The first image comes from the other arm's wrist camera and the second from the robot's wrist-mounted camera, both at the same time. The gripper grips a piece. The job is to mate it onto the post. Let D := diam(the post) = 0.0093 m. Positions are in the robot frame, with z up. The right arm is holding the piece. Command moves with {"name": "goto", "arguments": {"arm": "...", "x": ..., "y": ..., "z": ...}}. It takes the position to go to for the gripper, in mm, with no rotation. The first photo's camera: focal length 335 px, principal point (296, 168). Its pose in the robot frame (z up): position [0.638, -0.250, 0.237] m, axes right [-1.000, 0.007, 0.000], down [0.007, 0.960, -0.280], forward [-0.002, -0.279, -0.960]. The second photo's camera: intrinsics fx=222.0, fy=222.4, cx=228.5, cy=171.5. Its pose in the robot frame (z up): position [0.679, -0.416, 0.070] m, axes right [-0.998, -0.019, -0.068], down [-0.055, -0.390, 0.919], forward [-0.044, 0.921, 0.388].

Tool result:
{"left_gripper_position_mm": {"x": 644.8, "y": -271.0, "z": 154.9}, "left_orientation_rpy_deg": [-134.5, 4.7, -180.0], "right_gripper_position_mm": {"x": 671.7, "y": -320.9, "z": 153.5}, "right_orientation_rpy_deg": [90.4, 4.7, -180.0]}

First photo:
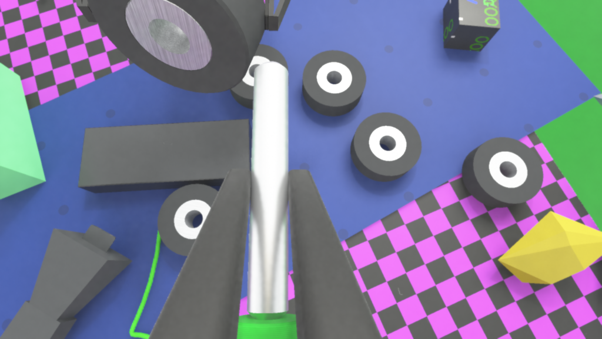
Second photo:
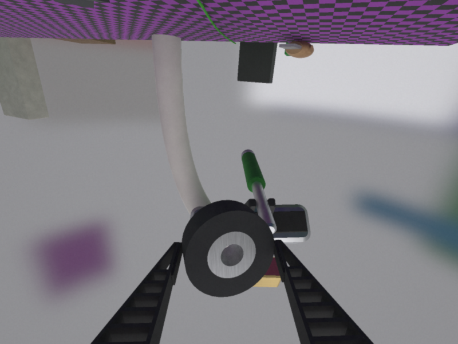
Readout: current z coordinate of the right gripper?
153.5 mm
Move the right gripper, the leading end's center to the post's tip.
{"name": "goto", "arguments": {"arm": "right", "x": 642.3, "y": -309.9, "z": 154.7}}
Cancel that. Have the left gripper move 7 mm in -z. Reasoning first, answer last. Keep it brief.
Now at {"x": 644.8, "y": -271.0, "z": 154.9}
Move by {"x": 0.0, "y": 0.0, "z": -7.0}
x: 644.8 + 0.0 = 644.8
y: -271.0 + 0.0 = -271.0
z: 154.9 - 7.0 = 147.9
Answer: {"name": "goto", "arguments": {"arm": "left", "x": 644.8, "y": -271.0, "z": 147.9}}
